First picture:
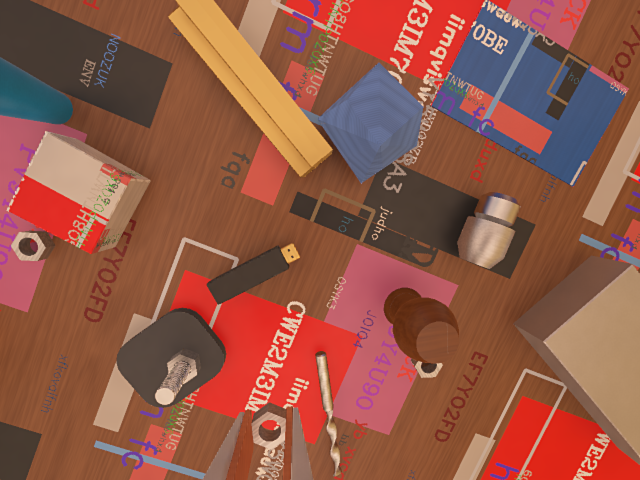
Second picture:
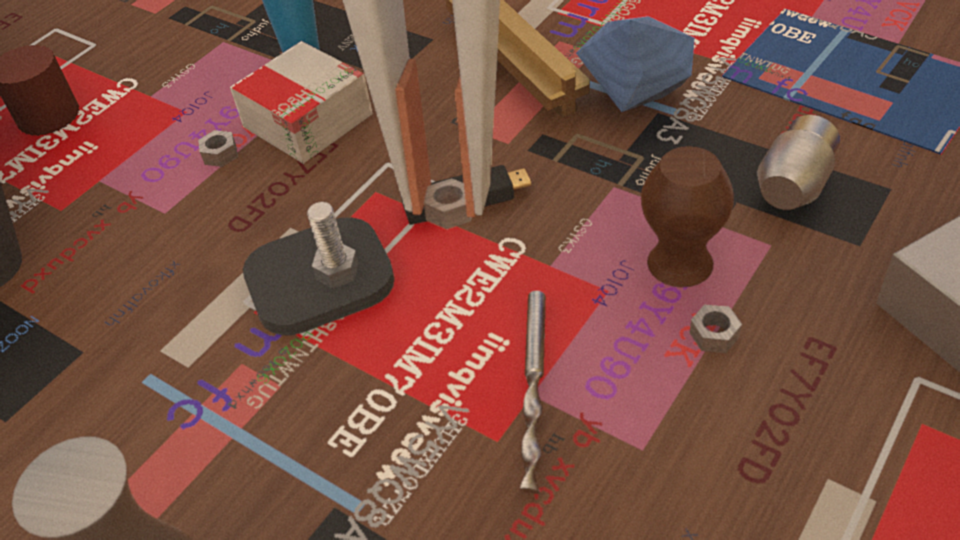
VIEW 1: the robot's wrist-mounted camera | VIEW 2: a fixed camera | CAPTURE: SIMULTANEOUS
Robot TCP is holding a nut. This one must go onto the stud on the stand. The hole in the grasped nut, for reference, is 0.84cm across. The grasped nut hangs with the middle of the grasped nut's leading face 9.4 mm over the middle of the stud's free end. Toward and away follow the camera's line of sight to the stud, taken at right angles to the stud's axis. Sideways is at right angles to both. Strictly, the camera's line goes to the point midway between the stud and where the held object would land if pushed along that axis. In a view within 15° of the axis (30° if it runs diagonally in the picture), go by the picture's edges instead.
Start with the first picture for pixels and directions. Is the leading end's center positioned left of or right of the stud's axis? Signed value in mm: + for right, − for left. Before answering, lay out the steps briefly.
Leading end at (271, 419), stud at (164, 396)
Gap along the axis ≈ 9.4 mm
Pushed straight on, it lands at (272, 405)
Its miss has a component of 104.8 px right
Scale that way ≈ 2.44 px/mm
Offset = 104.8 / 2.44 = 43.0 mm
=> 43.0
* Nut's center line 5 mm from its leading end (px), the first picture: (270, 427)
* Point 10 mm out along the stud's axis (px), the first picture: (154, 412)
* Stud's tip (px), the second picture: (319, 210)
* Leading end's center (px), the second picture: (450, 213)
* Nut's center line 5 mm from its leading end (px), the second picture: (448, 199)
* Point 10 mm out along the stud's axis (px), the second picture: (312, 186)
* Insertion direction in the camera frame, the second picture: [0.08, 0.67, 0.74]
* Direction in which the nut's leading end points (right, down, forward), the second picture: [0.08, 0.73, 0.68]
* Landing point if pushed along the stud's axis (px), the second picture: (453, 235)
